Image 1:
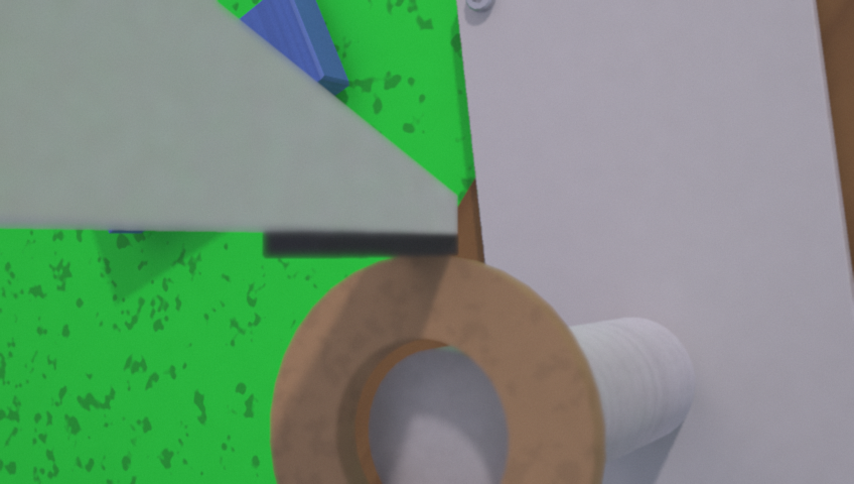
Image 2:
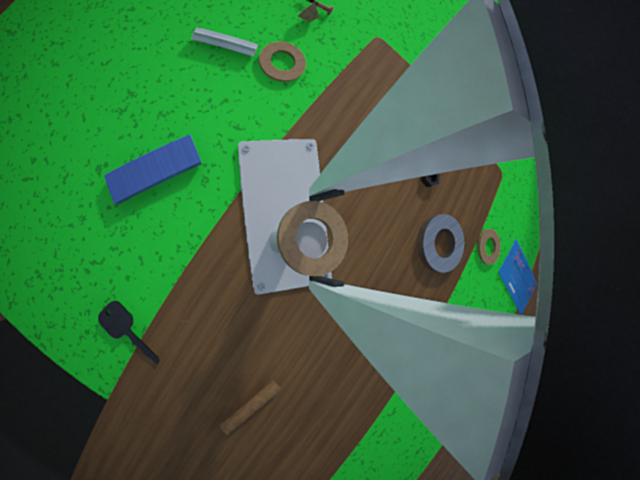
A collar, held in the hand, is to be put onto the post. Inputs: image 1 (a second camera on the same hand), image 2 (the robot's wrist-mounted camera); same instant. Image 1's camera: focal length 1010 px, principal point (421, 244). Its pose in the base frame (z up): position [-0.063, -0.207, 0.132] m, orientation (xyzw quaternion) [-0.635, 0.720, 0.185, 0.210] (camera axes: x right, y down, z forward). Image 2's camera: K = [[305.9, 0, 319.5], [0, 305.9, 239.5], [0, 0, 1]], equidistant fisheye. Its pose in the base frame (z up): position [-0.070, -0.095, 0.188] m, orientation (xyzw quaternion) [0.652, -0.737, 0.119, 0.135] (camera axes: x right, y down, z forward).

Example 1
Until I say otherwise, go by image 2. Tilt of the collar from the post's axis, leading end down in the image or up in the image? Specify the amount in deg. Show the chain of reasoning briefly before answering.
Leading end at (312, 238)
10 mm back along its center line: (320, 237)
If it were straight, that would be at (318, 238)
The difference has a component of 1.5 px up in the image
At about 2.04 px/mm, that's 1.5 / 2.04 = 0.7 mm
Its back end leans asin(0.7 / 10) = 4° that way, so its leading end points down in the image
Answer: 4° down
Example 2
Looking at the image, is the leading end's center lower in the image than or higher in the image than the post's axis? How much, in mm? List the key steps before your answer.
Leading end at (312, 238), post at (309, 240)
Gap along the axis ≈ 2.2 mm
Pushed straight on, it lands at (310, 238)
Its miss has a component of 2.0 px up in the image
Scale that way ≈ 1.9 px/mm
Offset = 2.0 / 1.9 = 1.1 mm
Answer: 1.1 mm higher
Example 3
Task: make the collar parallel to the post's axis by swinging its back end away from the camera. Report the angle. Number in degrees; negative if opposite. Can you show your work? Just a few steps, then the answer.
If it were straight, the collar would be seen about 19° from end-on
It's seen about 24° from end-on
Its back end leans 24 - 19 = 5° away from the camera, so its leading end points toward the camera
Answer: -5
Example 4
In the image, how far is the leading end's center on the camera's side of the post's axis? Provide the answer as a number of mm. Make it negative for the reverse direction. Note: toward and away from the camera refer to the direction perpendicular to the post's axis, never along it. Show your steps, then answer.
Image 2: leading end at (312, 238), post at (309, 240)
Image 1: leading end at (435, 432), post at (441, 438)
Let g be the gap along the axis, d the offset away from image 2's camera, and s the offset downward in image 2
s ≈ -1.1 mm
In image 2 it looks 1.3 mm out along the axis: 0.32 g + 0.95 d + 0.01 s = 1.3
In image 1 it looks 0.4 mm out along the axis: 0.54 g - 0.79 d + 0.28 s = 0.4
Solving: g = 2.2 mm, d = 0.6 mm
Answer: -0.6
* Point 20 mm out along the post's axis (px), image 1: (331, 472)
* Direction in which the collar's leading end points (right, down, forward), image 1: [0.47, 0.08, 0.88]
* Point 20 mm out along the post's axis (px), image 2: (323, 240)
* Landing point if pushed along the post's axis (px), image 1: (446, 429)
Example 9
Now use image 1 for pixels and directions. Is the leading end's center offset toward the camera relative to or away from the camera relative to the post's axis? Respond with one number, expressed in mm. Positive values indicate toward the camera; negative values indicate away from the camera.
+0.9
